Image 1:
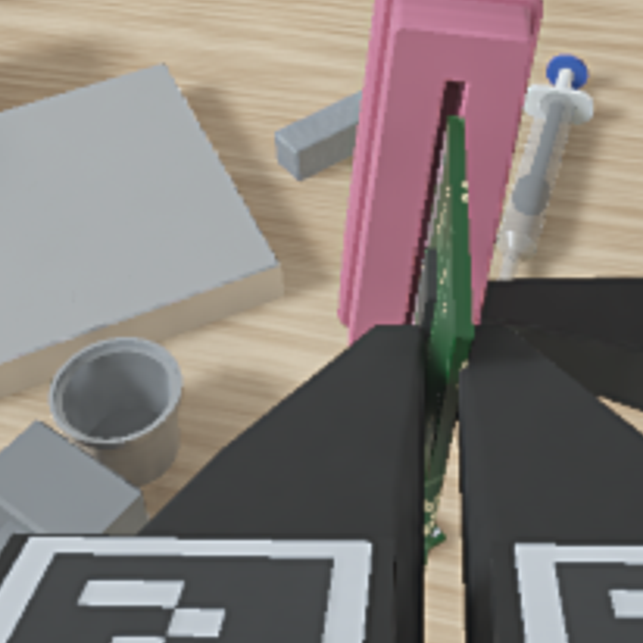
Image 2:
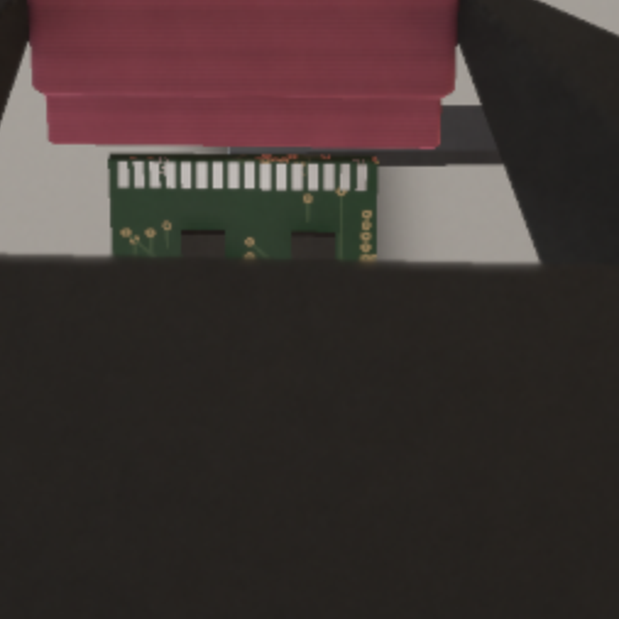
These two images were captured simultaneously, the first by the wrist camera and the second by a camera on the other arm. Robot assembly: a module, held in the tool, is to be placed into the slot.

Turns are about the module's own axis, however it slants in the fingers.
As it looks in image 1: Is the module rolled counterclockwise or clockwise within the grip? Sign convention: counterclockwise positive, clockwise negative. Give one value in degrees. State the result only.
-9
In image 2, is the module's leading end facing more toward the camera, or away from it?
toward
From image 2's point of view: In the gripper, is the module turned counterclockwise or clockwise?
counterclockwise
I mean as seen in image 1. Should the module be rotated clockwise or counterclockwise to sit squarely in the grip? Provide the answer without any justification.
counterclockwise
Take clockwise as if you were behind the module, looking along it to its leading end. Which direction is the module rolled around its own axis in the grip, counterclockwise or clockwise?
clockwise
